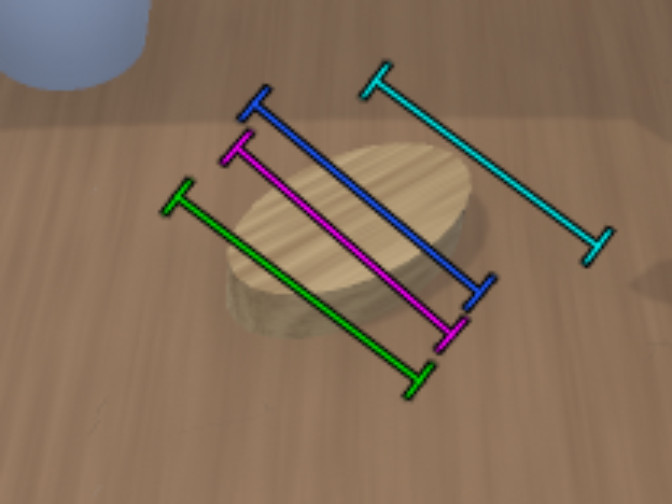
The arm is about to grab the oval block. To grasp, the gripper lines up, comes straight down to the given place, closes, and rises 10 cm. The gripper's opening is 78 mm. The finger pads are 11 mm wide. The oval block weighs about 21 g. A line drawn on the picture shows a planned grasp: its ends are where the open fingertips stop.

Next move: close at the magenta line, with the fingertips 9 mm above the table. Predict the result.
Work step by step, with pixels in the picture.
Open fingertips: (236, 147) and (451, 334)
Way in: clear.
The fingers overlap it by 8 mm from their tips.
Width at the pads: 36 mm
Once gripped, the pads press on it head-on.
Weight: about 21 g
Center of mass: (349, 237), 2 mm horizontally from the middle of where it's gripped
The pads can hold that.
Answer: It's held firmly, and lifts cleanly.
